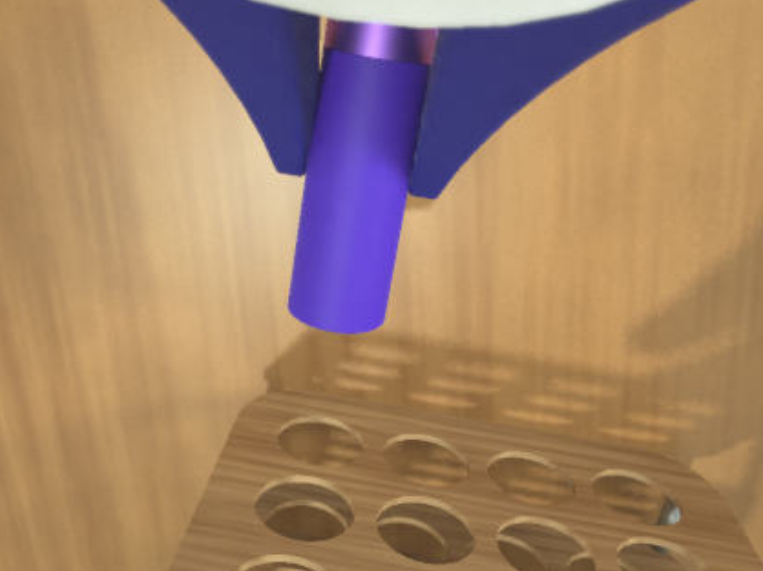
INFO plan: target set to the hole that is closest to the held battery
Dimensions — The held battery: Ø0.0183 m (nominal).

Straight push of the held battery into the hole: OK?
Yes. It's lined up and straight, so push it straight in.
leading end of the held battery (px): (336, 312)
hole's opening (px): (305, 506)
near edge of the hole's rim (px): (299, 540)
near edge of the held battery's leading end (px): (332, 333)
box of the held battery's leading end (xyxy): [287, 293, 384, 335]
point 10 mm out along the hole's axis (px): (311, 465)
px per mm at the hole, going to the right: 4.9
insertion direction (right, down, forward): [-0.16, 0.94, 0.31]
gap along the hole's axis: 43 mm
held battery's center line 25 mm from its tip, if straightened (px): (356, 184)
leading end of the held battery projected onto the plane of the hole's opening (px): (305, 506)
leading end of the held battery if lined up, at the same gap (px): (335, 313)
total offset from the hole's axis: 0 mm
